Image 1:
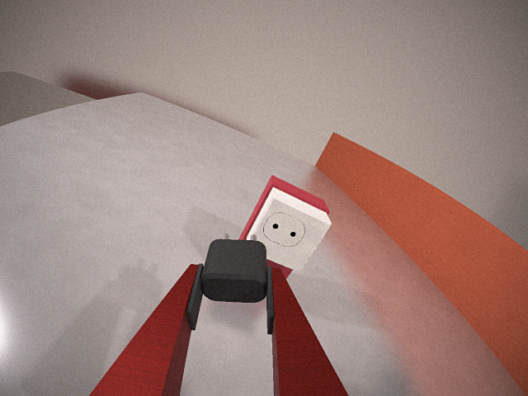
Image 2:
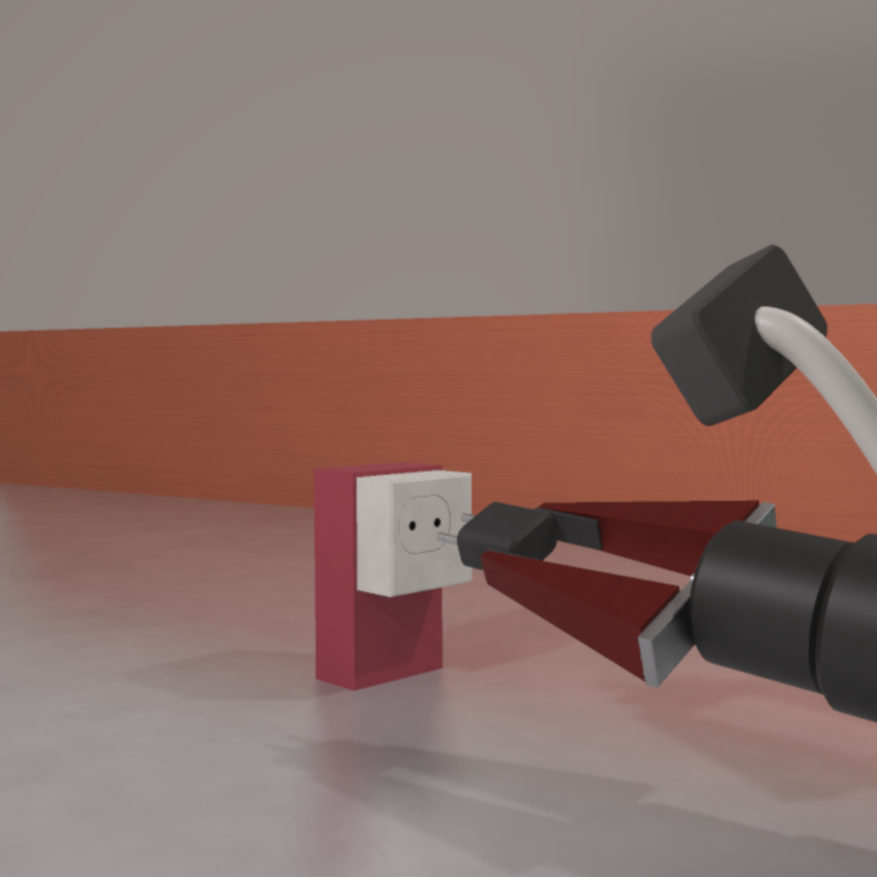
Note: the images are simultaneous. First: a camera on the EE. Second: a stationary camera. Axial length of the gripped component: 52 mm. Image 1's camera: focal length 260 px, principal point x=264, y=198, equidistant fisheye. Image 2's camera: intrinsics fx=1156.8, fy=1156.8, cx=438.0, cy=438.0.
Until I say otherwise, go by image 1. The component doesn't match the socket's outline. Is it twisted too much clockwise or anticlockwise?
anticlockwise
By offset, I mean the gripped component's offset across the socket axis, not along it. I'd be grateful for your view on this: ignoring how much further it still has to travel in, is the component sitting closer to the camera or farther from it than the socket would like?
closer
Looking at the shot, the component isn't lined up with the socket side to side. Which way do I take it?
Right
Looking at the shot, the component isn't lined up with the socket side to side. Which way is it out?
Left
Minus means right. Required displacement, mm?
-35.5 mm
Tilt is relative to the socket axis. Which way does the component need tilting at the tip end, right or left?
Right
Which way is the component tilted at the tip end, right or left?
Left
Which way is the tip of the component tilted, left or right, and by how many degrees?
Left, 3 degrees
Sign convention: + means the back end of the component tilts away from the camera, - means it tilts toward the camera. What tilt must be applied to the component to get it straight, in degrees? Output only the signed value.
-7
